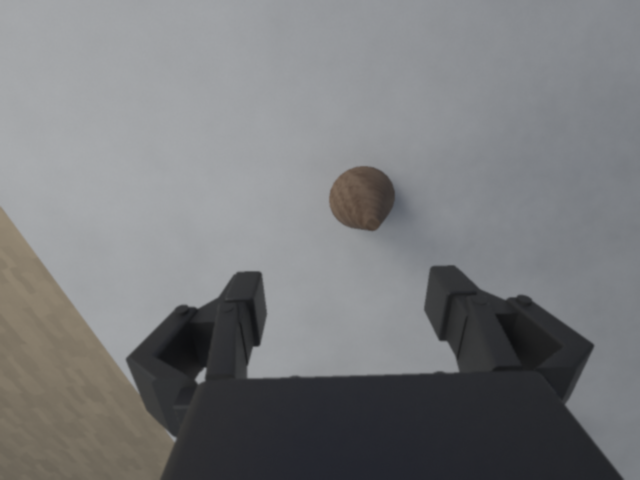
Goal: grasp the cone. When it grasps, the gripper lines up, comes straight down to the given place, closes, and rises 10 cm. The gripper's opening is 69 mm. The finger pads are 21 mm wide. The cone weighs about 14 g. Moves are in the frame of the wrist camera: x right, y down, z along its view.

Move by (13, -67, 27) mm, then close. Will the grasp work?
No

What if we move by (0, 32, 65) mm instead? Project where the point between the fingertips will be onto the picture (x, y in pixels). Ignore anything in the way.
(337, 325)

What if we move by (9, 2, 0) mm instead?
(366, 296)

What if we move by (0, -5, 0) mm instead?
(345, 279)

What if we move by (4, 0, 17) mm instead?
(351, 285)

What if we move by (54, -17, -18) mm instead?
(496, 253)

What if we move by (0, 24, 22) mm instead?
(341, 331)

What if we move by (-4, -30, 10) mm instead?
(334, 223)
